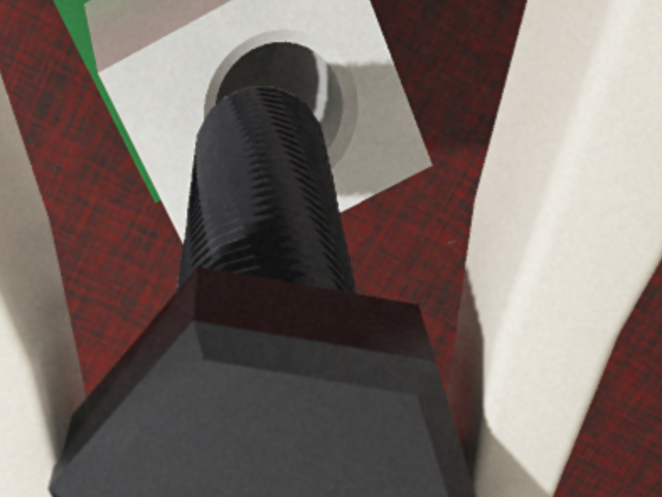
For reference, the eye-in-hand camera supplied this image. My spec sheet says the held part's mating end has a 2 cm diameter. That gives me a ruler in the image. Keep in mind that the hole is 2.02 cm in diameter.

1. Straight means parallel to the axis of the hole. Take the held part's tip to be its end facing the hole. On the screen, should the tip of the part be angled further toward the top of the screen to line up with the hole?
No
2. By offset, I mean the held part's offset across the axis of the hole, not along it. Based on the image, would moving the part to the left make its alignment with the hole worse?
Yes
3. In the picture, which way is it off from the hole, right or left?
left
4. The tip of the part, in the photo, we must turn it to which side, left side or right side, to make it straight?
left
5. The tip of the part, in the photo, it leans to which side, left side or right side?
right
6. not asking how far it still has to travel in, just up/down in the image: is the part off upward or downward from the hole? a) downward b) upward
a
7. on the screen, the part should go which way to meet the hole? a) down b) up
b
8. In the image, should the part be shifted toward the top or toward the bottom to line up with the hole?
Toward the top
